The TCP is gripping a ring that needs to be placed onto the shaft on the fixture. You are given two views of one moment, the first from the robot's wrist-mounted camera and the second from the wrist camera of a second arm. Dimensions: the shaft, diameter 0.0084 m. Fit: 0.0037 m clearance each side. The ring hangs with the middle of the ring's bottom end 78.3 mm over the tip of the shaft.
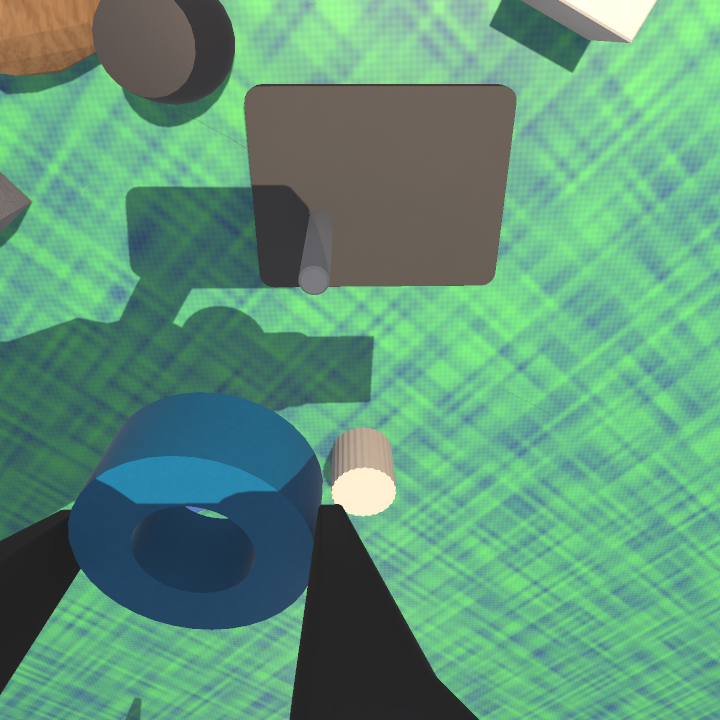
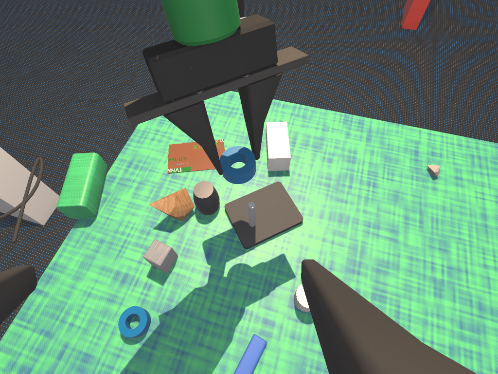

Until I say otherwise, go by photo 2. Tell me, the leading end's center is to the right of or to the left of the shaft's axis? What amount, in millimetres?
Left, 10.3 mm

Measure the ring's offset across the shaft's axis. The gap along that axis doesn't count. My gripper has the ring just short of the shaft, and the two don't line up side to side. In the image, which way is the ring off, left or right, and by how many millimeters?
Left, 10.3 mm

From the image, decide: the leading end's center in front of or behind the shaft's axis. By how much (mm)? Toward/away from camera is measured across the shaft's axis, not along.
In front, 3.1 mm

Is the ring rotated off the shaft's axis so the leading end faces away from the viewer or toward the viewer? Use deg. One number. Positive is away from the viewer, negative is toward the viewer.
1

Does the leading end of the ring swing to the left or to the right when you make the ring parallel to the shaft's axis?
Left

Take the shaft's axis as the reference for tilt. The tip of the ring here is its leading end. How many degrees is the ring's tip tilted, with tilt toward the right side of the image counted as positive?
2°

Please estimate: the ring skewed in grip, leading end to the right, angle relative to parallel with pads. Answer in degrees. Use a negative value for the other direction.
2
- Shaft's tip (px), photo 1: (313,281)
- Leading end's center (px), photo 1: (217,479)
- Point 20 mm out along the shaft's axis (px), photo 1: (310,314)
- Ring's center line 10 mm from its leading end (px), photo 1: (200,530)
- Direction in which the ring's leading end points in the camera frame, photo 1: [0.01, -0.50, 0.87]
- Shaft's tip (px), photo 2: (251,204)
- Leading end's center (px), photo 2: (238,169)
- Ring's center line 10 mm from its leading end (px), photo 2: (237,163)
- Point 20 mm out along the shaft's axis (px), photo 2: (251,196)
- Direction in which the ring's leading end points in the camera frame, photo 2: [0.06, 0.49, 0.87]
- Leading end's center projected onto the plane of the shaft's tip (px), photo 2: (242,207)
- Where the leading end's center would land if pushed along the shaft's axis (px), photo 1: (273,278)

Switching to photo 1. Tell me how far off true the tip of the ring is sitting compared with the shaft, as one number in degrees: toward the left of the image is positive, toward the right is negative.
-2°

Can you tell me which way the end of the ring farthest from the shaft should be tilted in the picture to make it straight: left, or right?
Right
